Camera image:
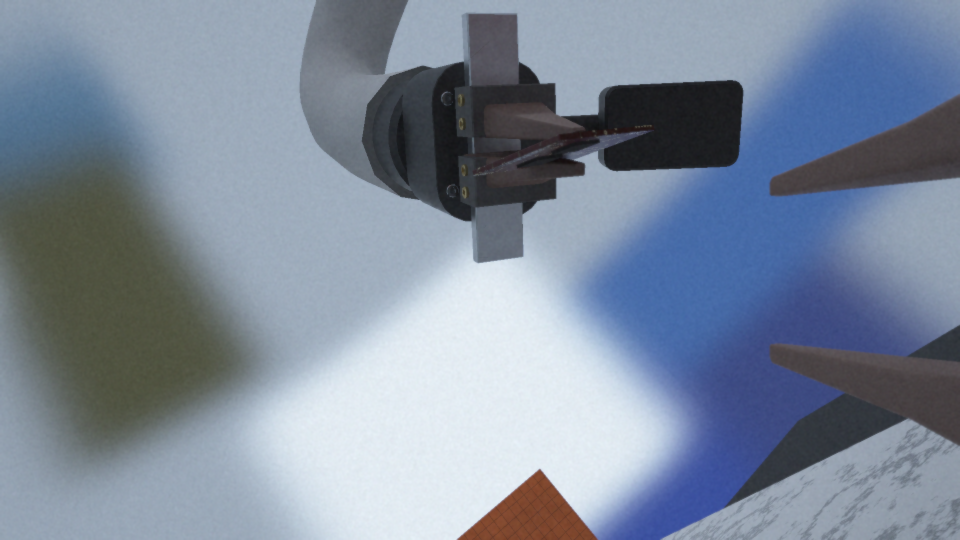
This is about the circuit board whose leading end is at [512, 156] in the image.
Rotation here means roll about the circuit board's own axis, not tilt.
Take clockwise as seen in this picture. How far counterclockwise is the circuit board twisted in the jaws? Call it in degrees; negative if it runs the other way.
+18

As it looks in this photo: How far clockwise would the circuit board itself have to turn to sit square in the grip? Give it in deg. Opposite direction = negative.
+18

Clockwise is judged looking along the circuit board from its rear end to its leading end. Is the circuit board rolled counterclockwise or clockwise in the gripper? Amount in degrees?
Clockwise, 18 deg
